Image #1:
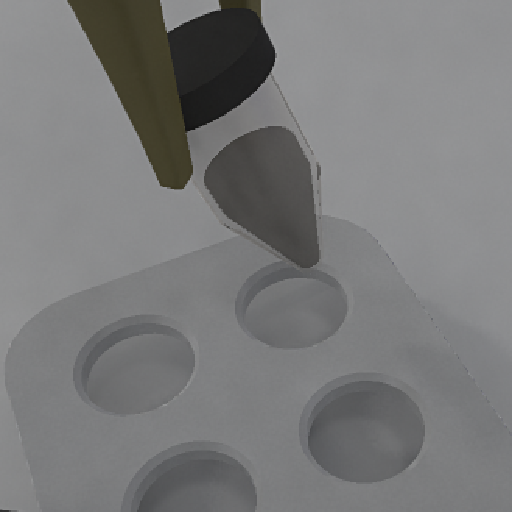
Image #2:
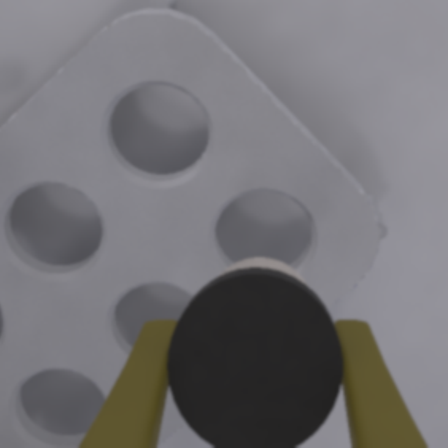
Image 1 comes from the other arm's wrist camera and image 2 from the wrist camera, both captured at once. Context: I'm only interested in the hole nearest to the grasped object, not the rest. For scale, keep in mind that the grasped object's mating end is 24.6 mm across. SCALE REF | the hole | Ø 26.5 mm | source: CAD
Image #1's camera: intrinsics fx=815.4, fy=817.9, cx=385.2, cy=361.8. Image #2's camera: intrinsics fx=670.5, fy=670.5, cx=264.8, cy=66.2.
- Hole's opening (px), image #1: [294, 302]
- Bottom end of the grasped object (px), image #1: [311, 262]
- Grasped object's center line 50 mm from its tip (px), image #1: [198, 74]
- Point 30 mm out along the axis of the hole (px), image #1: [279, 213]
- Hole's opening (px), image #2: [263, 239]
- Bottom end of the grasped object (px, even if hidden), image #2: [261, 293]
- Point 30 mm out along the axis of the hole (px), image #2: [262, 303]
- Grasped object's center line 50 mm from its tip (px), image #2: [255, 356]
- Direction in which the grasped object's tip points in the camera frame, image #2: [0.02, 0.12, 0.99]
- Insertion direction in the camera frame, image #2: [0.00, -0.24, 0.97]
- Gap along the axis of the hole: 16.4 mm
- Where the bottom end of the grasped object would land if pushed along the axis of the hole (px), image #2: [262, 259]
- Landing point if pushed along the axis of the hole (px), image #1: [316, 308]
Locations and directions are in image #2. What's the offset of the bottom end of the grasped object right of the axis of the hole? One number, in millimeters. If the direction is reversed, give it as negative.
-0.3
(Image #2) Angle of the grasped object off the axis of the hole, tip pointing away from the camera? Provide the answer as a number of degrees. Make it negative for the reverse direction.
20
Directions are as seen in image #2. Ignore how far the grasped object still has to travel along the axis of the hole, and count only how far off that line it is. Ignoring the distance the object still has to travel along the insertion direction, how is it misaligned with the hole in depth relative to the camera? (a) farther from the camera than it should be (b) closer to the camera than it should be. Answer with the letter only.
a
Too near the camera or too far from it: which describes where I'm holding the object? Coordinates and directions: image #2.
Too far from it.
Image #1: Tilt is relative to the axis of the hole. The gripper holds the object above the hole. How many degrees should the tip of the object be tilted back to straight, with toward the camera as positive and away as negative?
-8°
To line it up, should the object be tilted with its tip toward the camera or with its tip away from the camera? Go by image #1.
Tilt it 8° with its tip away from the camera.
